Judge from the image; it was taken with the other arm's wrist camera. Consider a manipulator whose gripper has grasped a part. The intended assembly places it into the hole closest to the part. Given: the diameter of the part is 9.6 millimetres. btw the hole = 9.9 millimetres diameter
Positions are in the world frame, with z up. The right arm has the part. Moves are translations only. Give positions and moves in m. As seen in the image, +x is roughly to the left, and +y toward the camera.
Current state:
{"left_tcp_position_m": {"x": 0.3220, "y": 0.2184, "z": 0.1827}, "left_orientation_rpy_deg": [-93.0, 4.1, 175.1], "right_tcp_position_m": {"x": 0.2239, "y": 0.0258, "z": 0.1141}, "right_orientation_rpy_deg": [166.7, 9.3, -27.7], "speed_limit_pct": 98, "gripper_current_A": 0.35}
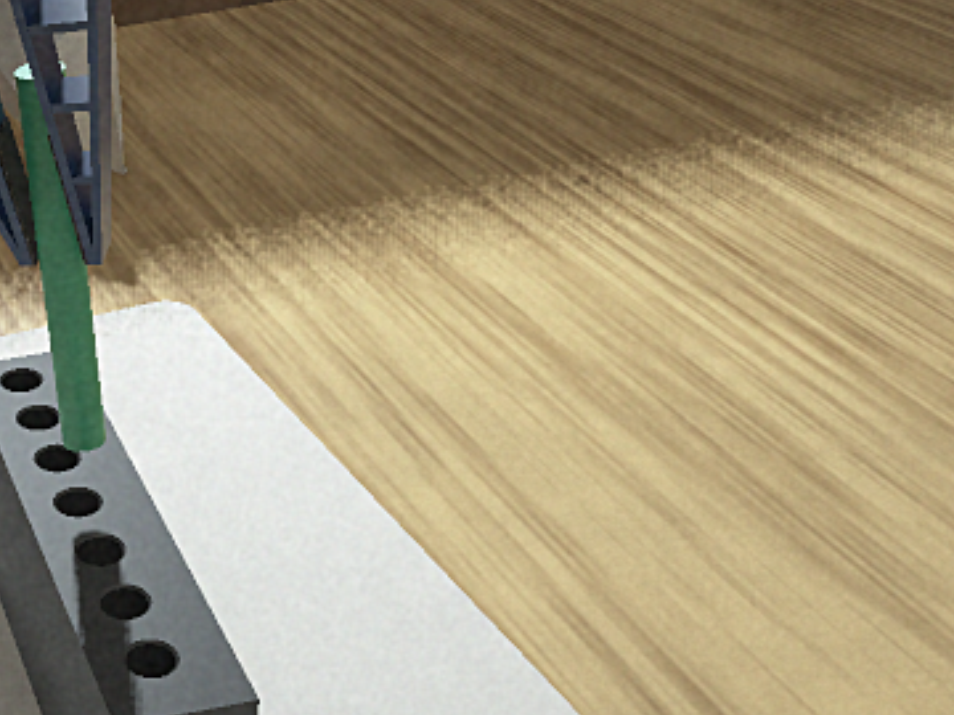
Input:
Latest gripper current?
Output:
0.35 A

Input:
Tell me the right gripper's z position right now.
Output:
0.1141 m

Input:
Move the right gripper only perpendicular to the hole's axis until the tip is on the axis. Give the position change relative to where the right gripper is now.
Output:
{"x": 0.0021, "y": 0.0034, "z": 0.0000}

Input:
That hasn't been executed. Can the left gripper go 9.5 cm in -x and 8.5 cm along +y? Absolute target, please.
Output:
{"x": 0.2270, "y": 0.3034, "z": 0.1827}
